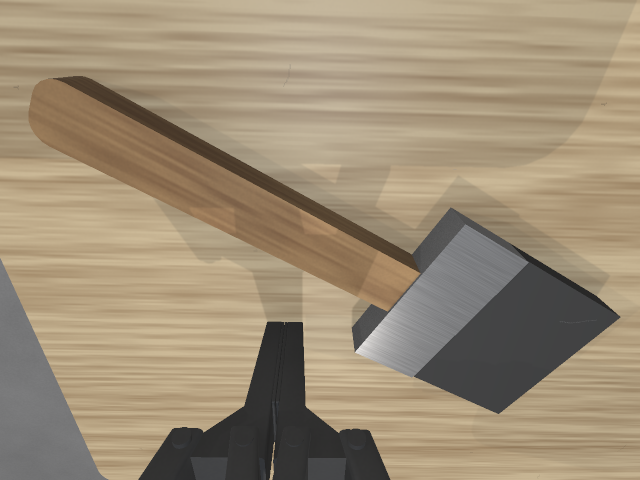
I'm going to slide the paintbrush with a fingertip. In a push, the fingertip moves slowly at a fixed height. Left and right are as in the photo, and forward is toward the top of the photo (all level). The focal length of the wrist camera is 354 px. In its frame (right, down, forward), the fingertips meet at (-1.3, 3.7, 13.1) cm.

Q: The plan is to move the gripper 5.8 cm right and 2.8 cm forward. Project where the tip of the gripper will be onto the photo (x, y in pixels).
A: (457, 276)

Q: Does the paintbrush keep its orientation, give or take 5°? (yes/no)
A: yes

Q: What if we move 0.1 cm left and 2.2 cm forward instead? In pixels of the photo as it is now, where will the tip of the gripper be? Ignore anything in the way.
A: (280, 292)

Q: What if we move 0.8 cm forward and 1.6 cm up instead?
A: (280, 357)

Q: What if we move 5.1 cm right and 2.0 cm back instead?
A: (417, 377)

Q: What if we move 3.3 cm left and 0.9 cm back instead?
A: (199, 359)
